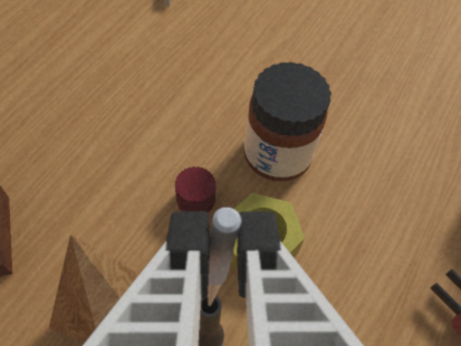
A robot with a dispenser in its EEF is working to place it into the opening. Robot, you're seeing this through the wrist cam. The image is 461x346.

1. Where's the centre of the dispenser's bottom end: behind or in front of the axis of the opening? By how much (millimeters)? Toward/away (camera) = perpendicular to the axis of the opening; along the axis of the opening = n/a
In front, 2.6 mm
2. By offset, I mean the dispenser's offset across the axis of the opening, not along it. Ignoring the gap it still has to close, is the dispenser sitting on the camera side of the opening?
Yes
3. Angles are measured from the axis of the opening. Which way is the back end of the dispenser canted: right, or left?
It's canted right.
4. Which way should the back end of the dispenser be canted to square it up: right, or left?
It should be canted left.
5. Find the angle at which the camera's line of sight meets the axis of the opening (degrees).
17°
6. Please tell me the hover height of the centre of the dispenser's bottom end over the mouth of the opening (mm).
9.6 mm
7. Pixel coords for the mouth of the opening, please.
(209, 305)
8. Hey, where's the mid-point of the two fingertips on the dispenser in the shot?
(223, 234)
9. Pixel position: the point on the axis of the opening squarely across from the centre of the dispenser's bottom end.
(209, 297)
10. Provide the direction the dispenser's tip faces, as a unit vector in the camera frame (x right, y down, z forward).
[-0.10, 0.46, 0.88]
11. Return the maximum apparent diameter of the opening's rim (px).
17 px
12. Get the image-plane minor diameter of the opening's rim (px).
17 px
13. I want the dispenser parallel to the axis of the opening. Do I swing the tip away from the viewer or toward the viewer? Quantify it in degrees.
0°
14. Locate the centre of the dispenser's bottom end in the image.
(209, 304)
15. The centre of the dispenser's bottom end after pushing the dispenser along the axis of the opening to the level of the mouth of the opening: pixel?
(209, 311)
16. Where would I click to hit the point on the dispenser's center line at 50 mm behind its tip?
(220, 251)
